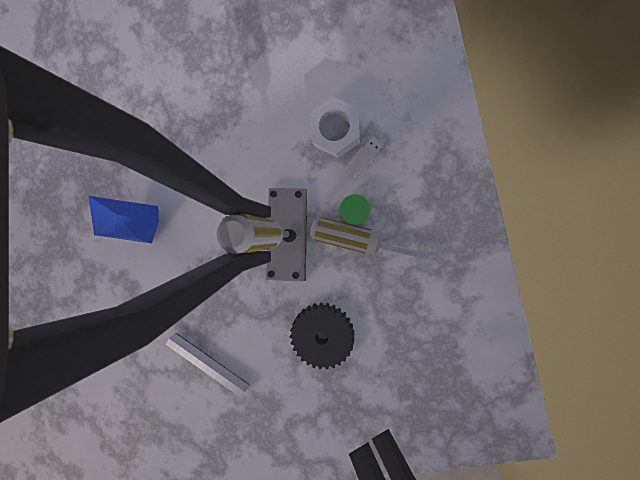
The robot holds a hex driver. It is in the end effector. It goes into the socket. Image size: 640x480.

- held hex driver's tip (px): x=286, y=234
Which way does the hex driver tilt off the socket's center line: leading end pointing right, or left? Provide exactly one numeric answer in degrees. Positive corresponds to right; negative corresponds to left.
0
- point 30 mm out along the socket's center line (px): x=277, y=235
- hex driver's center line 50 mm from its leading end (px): x=266, y=234
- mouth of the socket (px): x=288, y=235
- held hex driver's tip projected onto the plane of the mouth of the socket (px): x=288, y=234
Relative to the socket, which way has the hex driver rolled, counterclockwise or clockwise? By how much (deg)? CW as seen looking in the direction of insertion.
Can't tell exactly from this view: probably between 5° clockwise and 29° counterclockwise. A closer look or another angle would help.
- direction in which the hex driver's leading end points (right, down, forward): [0.13, 0.00, 0.99]
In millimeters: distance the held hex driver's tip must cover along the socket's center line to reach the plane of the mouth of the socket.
Hard to tell when looking along the axis: probably 3 to 29 mm. A side view would help.
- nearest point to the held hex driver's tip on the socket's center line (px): x=285, y=235
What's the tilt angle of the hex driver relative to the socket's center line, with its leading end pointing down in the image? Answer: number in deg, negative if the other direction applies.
0
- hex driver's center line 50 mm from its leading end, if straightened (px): x=266, y=234
